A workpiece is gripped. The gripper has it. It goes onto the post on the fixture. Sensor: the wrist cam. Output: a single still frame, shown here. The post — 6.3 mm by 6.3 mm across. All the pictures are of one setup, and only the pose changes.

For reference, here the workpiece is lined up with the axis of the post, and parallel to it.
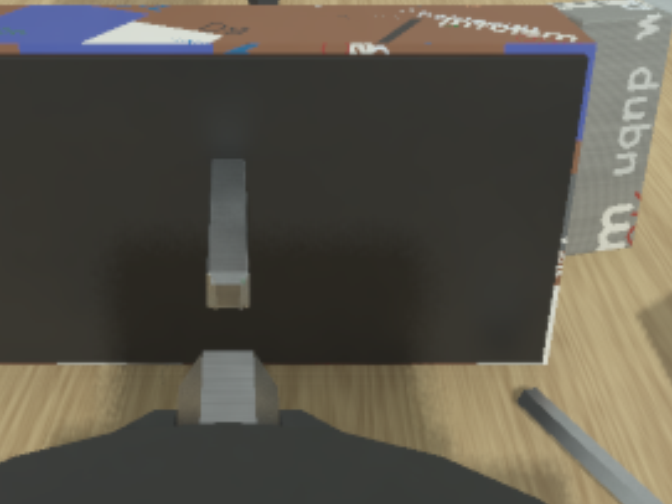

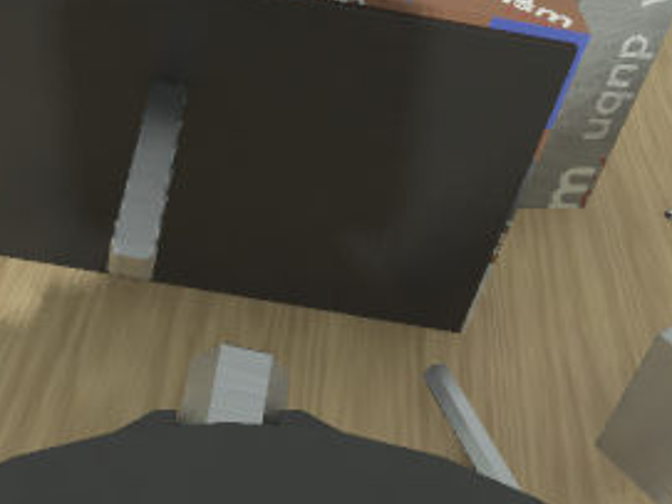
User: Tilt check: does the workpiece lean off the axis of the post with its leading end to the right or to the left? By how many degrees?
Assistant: Right, 3°
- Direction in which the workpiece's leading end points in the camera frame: [0.16, -0.79, 0.59]

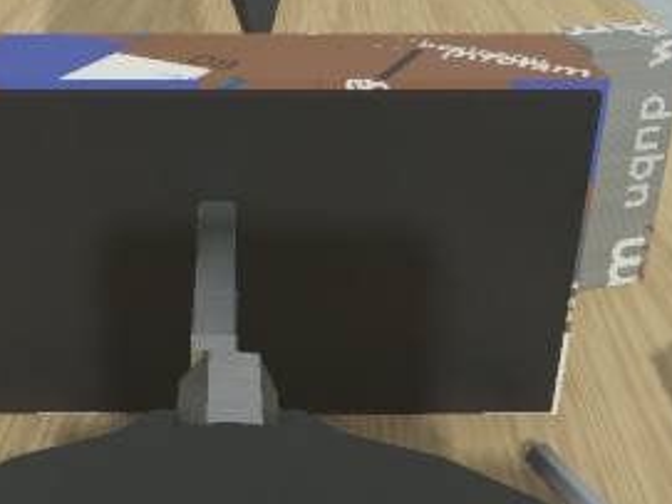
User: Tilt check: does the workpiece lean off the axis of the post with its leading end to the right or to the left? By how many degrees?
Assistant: 0°
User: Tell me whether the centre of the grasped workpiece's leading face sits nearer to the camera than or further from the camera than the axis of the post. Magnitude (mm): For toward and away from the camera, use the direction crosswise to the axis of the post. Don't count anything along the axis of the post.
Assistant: Nearer, 2 mm
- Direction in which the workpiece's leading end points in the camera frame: [0.00, -0.41, 0.91]
